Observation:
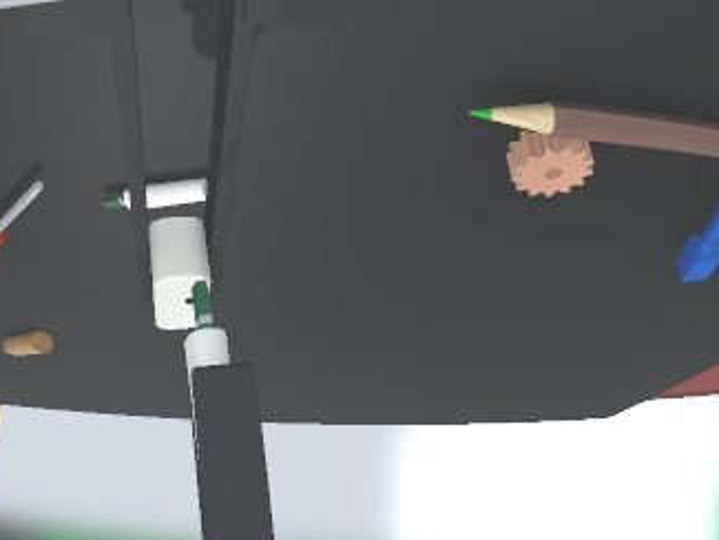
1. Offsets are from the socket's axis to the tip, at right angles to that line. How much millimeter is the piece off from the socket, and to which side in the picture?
2.2 mm to the right
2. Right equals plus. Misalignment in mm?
2.2 mm
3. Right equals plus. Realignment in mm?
-2.2 mm
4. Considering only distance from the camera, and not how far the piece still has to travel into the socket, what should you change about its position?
Move it farther from the camera
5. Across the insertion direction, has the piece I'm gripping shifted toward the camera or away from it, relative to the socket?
It has shifted toward the camera.
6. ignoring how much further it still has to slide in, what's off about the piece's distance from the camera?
it's too close
